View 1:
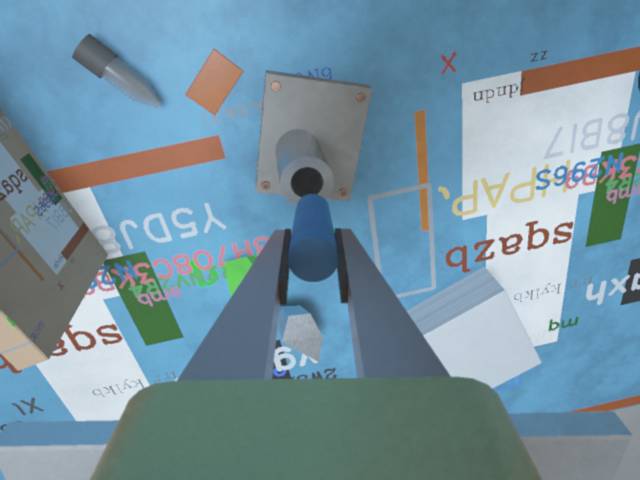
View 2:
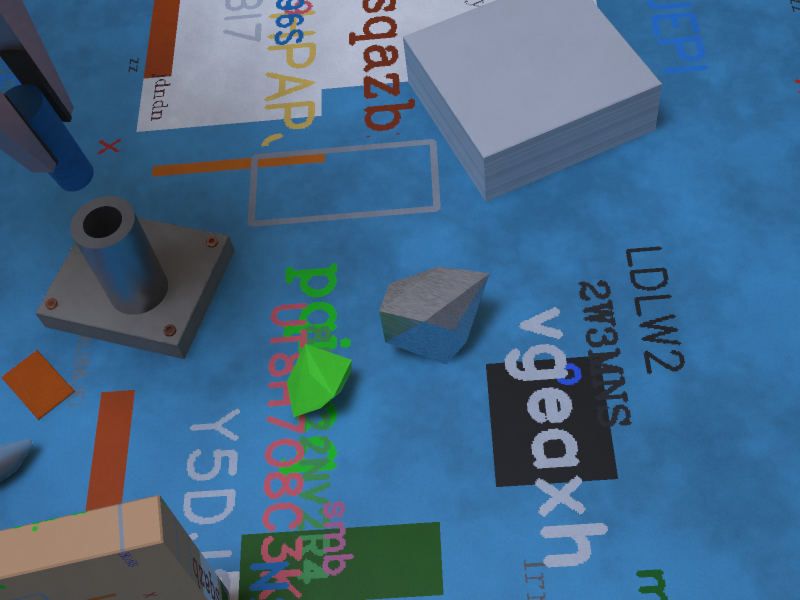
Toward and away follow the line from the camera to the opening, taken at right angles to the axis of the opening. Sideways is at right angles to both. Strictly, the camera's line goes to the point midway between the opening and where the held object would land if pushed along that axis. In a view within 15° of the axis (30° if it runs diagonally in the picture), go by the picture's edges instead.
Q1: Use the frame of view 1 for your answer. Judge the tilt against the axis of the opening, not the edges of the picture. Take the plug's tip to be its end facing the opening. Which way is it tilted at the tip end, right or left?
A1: right
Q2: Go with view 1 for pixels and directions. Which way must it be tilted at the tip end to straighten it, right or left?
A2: left
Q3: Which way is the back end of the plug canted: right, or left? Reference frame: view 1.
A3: It's canted left.
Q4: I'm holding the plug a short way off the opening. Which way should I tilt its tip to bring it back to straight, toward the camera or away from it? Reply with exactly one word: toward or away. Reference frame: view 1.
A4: toward
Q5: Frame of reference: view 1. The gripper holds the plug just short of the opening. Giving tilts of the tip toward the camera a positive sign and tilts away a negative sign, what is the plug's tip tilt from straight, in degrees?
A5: -5°
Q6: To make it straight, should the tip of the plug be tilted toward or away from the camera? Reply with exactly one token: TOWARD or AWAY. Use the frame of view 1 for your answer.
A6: TOWARD
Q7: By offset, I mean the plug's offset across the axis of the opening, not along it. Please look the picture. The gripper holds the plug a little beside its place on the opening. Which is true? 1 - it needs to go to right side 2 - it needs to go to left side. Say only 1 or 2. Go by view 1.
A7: 1
